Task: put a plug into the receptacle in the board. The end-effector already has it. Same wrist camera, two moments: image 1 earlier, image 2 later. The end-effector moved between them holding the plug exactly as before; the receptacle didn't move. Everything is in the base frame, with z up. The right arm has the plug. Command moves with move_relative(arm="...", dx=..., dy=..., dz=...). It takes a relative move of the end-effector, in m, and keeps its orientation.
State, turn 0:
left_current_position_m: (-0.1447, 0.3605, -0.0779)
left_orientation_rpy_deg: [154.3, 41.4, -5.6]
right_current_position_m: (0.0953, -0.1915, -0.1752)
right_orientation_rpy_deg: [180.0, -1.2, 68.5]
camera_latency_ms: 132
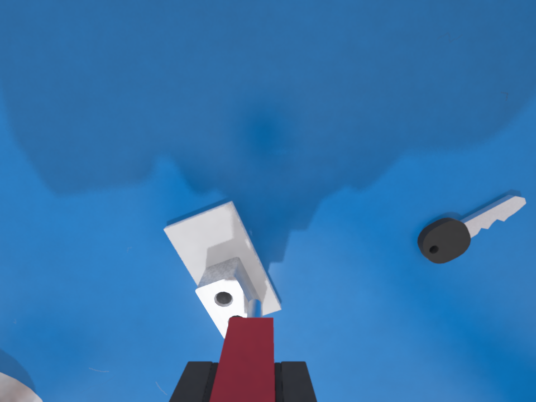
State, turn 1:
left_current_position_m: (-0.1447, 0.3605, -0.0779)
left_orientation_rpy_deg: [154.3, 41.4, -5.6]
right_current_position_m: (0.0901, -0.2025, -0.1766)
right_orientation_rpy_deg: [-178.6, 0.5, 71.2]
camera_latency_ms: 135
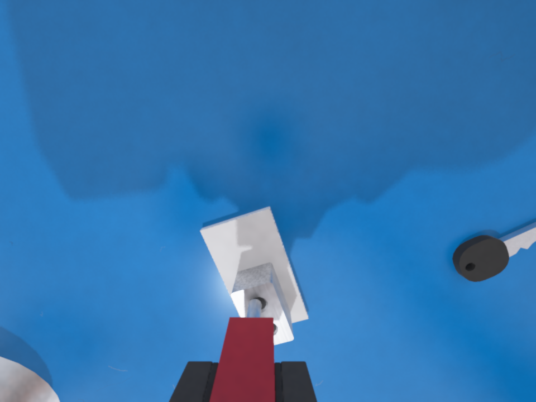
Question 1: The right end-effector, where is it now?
(0.0901, -0.2025, -0.1766)

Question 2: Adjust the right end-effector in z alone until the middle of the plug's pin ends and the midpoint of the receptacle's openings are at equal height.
move_relative(arm="right", dx=0.0000, dy=0.0000, dz=-0.0014)

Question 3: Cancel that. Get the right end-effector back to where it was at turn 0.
move_relative(arm="right", dx=0.0052, dy=0.0110, dz=0.0014)
